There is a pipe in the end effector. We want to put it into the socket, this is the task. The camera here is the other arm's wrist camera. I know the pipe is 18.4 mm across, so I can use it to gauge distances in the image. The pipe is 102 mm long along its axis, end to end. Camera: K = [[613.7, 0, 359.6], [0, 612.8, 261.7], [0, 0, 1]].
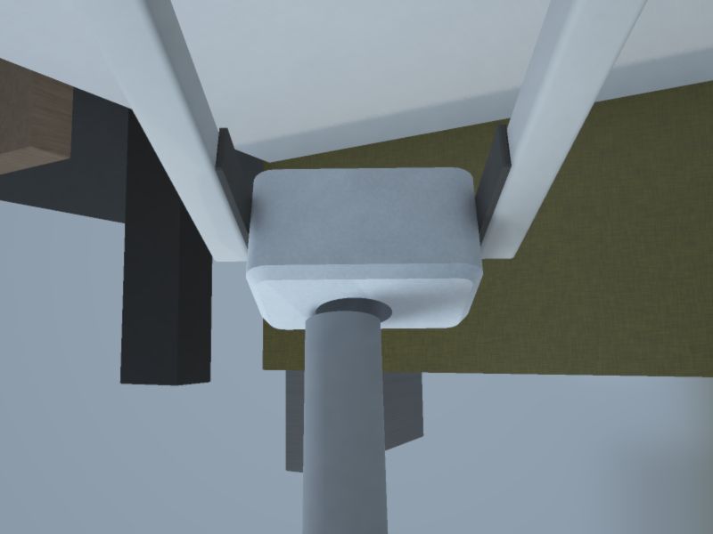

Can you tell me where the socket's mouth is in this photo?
(354, 313)
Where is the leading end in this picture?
(342, 322)
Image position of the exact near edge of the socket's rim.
(354, 297)
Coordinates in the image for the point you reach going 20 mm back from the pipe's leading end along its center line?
(343, 405)
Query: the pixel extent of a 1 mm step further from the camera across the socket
1.6
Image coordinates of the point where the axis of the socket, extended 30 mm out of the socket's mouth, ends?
(354, 438)
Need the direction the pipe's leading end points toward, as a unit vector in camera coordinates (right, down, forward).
[-0.02, -0.92, 0.39]
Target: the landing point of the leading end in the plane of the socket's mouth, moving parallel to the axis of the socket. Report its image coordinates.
(342, 315)
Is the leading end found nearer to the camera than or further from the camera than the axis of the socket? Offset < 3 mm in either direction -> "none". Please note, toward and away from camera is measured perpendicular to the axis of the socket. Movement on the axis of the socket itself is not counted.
none
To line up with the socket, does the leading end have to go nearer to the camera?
Yes
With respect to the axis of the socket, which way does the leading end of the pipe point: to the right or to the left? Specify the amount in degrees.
1 degree left
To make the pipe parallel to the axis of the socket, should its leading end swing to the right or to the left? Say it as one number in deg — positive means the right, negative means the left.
1
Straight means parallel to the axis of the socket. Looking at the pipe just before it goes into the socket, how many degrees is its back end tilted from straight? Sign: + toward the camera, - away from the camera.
-4°
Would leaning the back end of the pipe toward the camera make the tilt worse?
No
